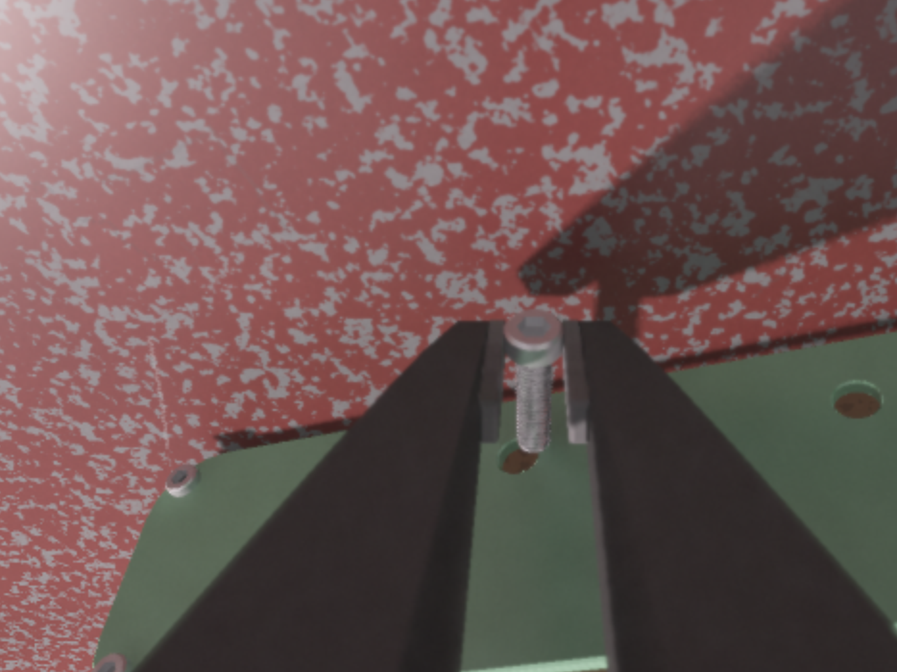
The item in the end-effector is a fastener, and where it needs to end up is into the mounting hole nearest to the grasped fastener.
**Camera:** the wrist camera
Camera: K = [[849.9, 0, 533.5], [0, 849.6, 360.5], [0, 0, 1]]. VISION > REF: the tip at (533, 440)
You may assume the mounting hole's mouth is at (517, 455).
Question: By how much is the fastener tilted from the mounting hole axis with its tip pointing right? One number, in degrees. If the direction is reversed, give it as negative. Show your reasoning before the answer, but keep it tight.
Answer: Tip at (533, 440)
20 mm back along its center line: (533, 342)
If it were straight, that would be at (492, 347)
The difference has a component of 39.8 px right
At about 7.61 px/mm, that's 39.8 / 7.61 = 5.2 mm
Its back end leans asin(5.2 / 20) = 15° that way, so its tip points left
Answer: -15

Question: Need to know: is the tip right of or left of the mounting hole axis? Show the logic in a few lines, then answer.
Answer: Tip at (533, 440), mounting hole at (517, 455)
Gap along the axis ≈ 0.8 mm
Pushed straight in, it lands at (535, 443)
Its miss has a component of 20.8 px right
Scale that way ≈ 6.77 px/mm
Offset = 20.8 / 6.77 = 3.1 mm
Answer: Right

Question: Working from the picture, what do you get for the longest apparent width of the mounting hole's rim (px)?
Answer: 42 px

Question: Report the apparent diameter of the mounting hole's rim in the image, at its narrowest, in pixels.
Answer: 31 px

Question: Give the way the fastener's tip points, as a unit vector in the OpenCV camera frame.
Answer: [0.00, 0.71, 0.71]

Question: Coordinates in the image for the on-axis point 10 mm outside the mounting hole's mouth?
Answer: (497, 412)
